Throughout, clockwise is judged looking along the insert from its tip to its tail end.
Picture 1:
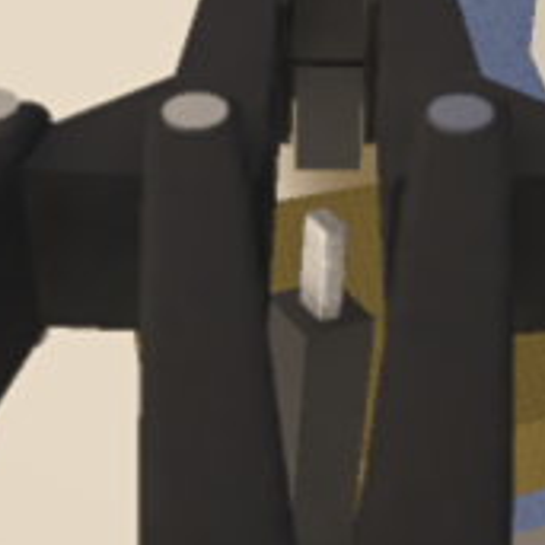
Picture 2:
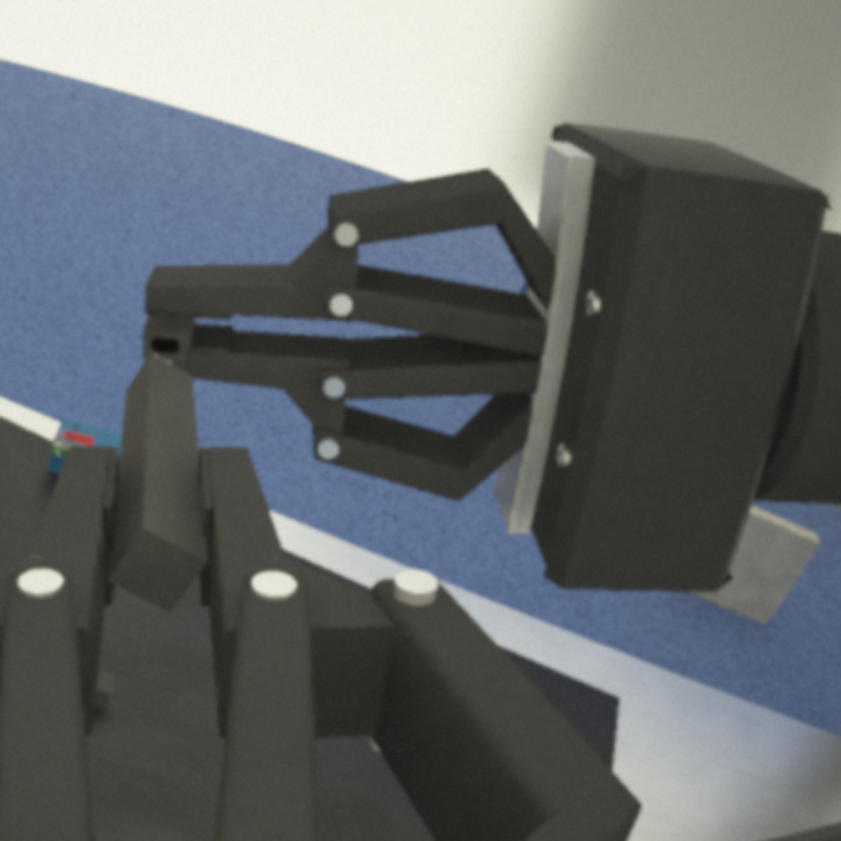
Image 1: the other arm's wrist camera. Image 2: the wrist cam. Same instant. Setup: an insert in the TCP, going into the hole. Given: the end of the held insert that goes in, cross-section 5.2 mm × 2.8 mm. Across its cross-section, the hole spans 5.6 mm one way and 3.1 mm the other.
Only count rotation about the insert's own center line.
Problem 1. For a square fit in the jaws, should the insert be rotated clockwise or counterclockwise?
Clockwise
